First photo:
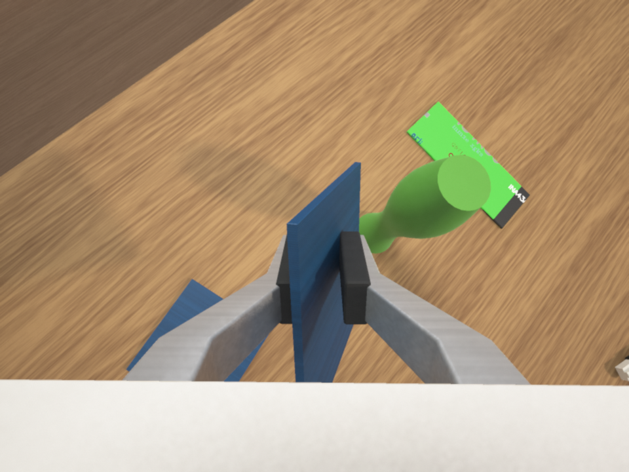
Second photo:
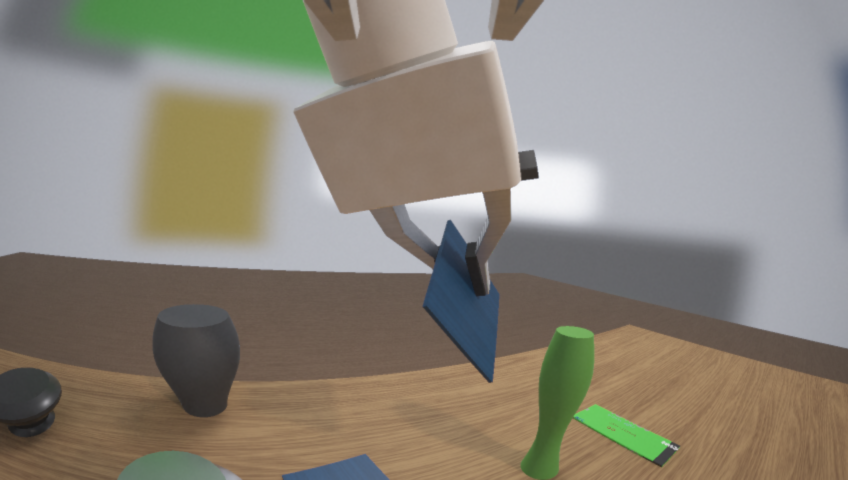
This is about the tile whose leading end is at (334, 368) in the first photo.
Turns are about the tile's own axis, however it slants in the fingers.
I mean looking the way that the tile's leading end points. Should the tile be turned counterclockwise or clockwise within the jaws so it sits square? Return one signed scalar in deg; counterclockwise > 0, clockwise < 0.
+17
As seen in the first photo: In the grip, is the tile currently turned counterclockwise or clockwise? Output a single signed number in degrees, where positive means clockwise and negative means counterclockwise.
+17
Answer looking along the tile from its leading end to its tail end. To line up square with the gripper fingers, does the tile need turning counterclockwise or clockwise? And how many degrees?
clockwise, 17°
